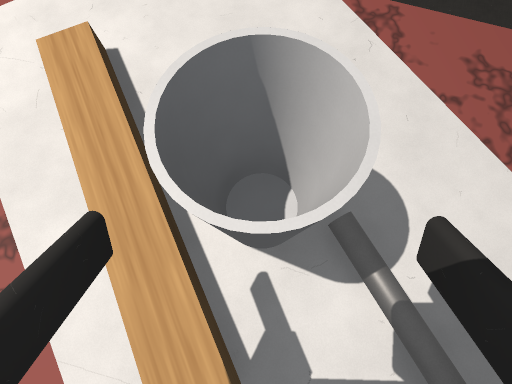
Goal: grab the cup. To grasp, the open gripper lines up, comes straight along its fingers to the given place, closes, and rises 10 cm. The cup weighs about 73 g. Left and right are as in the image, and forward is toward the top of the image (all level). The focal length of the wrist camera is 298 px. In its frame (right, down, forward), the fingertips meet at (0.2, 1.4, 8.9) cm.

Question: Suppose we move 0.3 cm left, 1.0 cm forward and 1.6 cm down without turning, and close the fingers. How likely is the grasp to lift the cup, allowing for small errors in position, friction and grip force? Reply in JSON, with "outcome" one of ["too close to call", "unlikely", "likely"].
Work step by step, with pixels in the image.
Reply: Open fingertips: (128, 217) and (385, 221)
Their height above the table: 8.4 cm
Way in: clear.
The fingers overlap it by 2.2 cm from their tips.
They meet a corner or a slope.
That's too steep for friction to hold.
Answer: {"outcome": "unlikely"}
